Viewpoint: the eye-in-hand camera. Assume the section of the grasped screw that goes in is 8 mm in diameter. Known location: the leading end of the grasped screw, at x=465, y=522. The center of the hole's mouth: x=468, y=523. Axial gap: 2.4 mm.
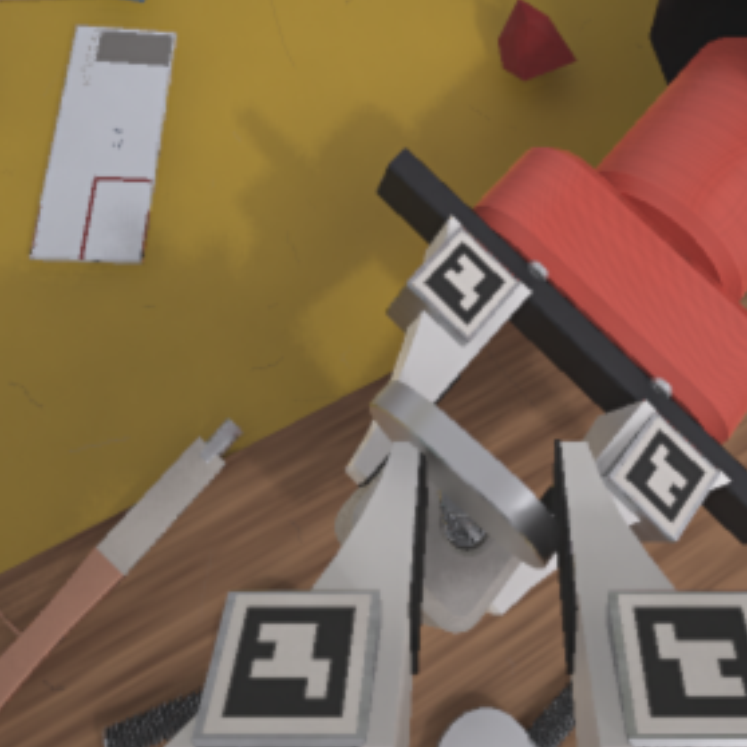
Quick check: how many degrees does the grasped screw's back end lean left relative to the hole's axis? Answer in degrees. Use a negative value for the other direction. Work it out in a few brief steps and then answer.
Tip at x=465, y=522
30 mm back along its center line: x=463, y=485
If it were straight, that would be at x=512, y=515
The difference has a component of 46.8 px left
At about 6.44 px/mm, that's 46.8 / 6.44 = 7.3 mm
Its back end leans asin(7.3 / 30) = 14° that way, so its tip points right
Answer: +14
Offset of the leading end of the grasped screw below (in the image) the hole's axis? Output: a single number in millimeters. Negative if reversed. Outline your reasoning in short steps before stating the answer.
Tip at x=465, y=522, hole at x=468, y=523
Gap along the axis ≈ 2.4 mm
Pushed straight in, it lands at x=462, y=523
Its miss has a component of 0.1 px toward the top of the picture
Scale that way ≈ 6.2 px/mm
Offset = 0.1 / 6.2 = 0.0 mm
Answer: 0.0
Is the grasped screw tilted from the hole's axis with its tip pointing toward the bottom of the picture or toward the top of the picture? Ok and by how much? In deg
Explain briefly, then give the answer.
Tip at x=465, y=522
30 mm back along its center line: x=463, y=485
If it were straight, that would be at x=512, y=515
The difference has a component of 30.2 px toward the top of the picture
At about 7.27 px/mm, that's 30.2 / 7.27 = 4.2 mm
Its back end leans asin(4.2 / 30) = 8° that way, so its tip points toward the bottom of the picture
Answer: Down, 8 degrees
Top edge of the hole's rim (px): x=468, y=496
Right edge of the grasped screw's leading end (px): x=487, y=521
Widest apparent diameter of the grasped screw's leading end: 47 px
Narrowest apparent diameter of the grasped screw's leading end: 43 px
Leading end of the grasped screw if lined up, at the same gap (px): x=471, y=522
